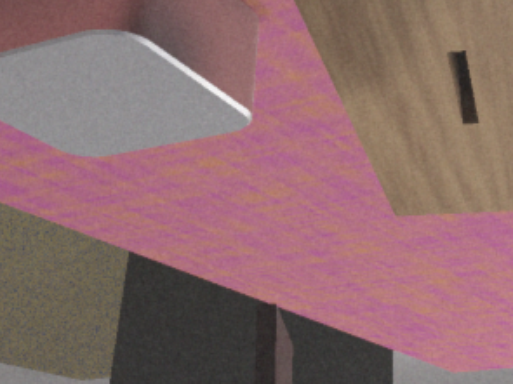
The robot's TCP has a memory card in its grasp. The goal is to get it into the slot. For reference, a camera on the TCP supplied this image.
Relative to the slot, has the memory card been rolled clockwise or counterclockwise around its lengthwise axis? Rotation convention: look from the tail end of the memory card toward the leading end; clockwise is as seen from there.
clockwise
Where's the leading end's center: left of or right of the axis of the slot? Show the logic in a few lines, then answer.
Leading end at [276, 325], slot at [464, 90]
Gap along the axis ≈ 30.4 mm
Pushed straight in, it lands at [288, 81]
Its miss has a component of 175.6 px left
Scale that way ≈ 7.18 px/mm
Offset = 175.6 / 7.18 = 24.5 mm
Answer: left
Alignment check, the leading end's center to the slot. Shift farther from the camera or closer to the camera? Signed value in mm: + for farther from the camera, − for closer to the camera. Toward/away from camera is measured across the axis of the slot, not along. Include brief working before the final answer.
Leading end at [276, 325], slot at [464, 90]
Gap along the axis ≈ 30.4 mm
Pushed straight in, it lands at [288, 81]
Its miss has a component of 9.6 px closer to the camera
Scale that way ≈ 3.05 px/mm
Offset = 9.6 / 3.05 = 3.1 mm
Answer: 3.1
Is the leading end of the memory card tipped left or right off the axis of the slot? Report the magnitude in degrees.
left, 2°
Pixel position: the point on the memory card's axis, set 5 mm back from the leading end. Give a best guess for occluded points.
[275, 374]
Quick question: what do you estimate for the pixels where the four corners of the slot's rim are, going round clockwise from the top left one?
[446, 52], [465, 50], [479, 123], [462, 124]
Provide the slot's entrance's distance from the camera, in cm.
13.0 cm
